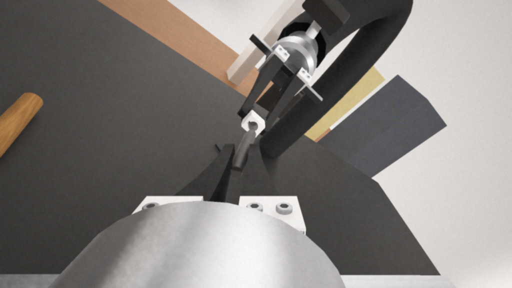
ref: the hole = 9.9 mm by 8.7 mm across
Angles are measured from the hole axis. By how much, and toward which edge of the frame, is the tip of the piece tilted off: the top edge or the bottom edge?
7° toward the top edge
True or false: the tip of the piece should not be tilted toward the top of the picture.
True
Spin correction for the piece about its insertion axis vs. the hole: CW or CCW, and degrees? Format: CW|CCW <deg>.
CW 43
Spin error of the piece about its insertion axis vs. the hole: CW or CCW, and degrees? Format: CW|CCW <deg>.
CCW 43
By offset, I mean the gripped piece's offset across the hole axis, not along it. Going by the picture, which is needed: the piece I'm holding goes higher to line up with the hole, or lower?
higher
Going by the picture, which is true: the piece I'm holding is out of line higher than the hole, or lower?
lower
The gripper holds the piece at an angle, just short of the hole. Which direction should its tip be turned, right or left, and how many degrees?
Left, 7 degrees
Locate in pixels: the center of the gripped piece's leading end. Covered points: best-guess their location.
[251, 134]
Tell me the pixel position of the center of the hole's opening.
[253, 126]
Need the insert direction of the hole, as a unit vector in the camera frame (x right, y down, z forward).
[0.01, -0.29, 0.96]
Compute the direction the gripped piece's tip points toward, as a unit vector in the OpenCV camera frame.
[0.14, -0.41, 0.90]
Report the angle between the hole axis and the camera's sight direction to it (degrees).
13
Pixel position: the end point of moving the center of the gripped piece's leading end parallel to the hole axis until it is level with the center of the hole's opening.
[251, 129]
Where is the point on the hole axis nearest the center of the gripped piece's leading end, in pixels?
[252, 130]
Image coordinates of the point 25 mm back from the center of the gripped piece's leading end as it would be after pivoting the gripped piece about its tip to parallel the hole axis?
[250, 143]
